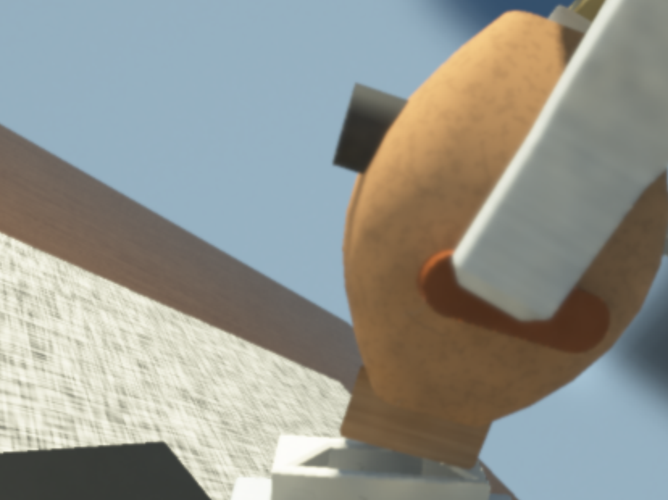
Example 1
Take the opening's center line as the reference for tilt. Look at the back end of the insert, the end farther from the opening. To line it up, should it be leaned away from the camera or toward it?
Toward it

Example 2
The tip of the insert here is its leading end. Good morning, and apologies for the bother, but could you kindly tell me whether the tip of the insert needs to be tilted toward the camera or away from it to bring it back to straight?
Away

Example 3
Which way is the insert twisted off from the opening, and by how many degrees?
Counterclockwise, 2°

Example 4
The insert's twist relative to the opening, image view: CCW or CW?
CCW

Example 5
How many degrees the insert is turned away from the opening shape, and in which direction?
2° counterclockwise

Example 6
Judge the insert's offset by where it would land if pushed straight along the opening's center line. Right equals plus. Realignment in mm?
-4.2 mm

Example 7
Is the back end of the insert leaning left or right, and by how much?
Right, 12°
